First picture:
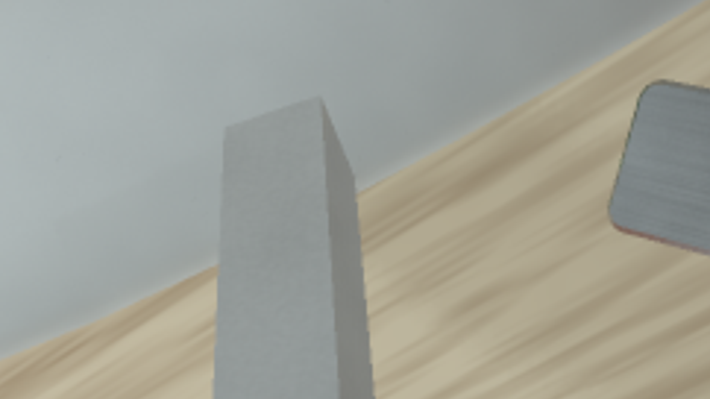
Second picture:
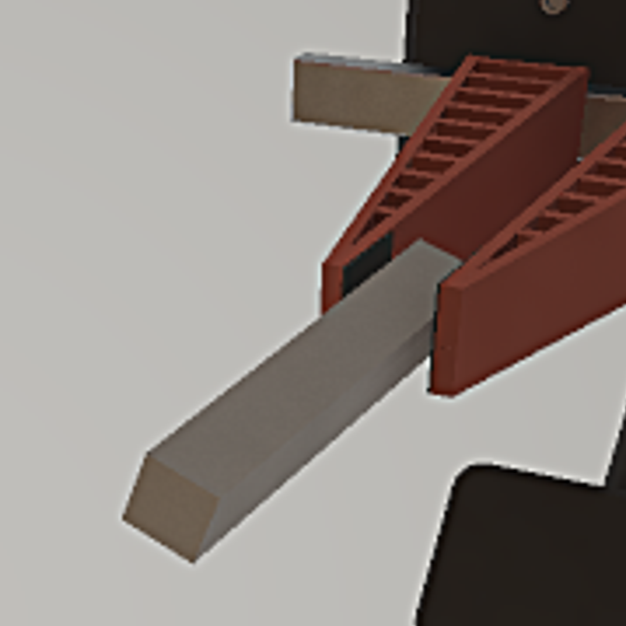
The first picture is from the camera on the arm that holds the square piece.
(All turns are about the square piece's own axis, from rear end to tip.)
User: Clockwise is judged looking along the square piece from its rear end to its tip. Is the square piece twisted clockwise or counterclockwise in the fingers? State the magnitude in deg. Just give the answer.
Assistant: 19° counterclockwise
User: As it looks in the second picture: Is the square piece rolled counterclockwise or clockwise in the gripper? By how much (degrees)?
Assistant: 19° clockwise
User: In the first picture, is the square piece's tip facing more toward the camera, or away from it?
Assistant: Away
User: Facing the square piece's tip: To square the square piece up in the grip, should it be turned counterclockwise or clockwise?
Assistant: Counterclockwise
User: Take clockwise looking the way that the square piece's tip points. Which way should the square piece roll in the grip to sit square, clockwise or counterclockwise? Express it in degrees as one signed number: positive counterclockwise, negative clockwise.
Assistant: -19
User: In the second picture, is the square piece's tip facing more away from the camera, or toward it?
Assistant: Toward
